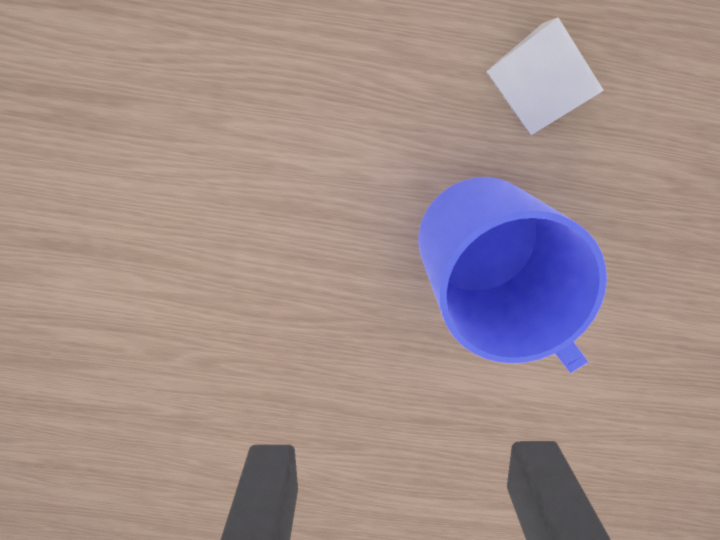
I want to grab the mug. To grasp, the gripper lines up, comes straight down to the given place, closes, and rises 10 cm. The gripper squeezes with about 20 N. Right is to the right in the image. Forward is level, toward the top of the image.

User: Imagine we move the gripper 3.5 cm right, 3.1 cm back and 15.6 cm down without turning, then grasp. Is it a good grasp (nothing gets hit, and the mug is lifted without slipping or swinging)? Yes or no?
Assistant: No

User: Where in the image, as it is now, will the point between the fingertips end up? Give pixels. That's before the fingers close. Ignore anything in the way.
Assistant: (437, 318)

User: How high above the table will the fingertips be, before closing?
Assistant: 5.3 cm

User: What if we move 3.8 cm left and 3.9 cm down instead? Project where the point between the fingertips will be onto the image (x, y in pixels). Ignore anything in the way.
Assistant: (289, 387)

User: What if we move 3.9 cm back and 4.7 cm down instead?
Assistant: (390, 456)
